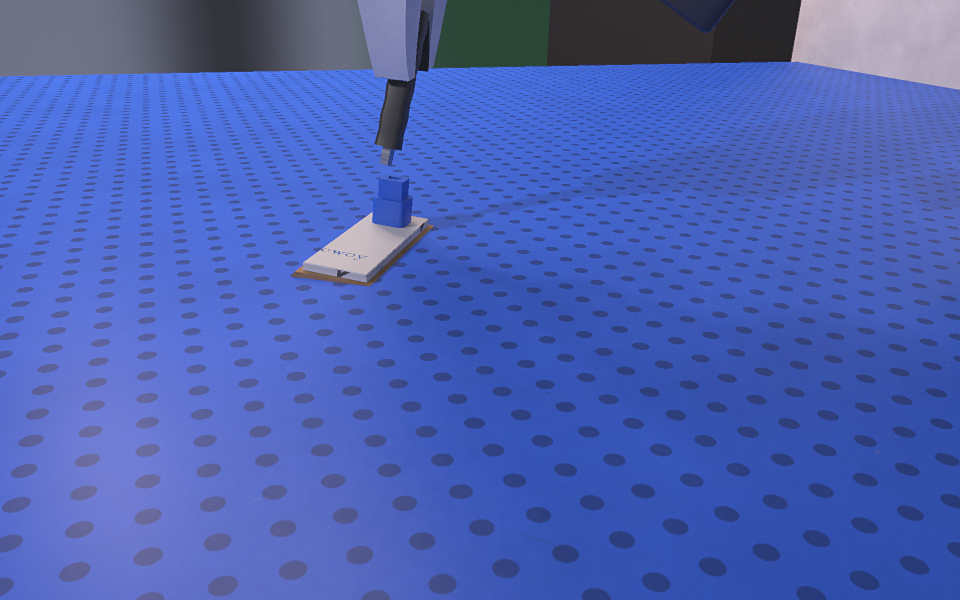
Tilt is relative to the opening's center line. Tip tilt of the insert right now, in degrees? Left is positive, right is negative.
+9°
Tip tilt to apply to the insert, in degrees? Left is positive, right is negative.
-9°
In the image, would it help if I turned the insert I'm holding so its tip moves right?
Yes
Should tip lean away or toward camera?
away
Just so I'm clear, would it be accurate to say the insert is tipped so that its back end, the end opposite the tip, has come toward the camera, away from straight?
No
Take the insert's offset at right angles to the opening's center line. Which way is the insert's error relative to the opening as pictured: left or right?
Left
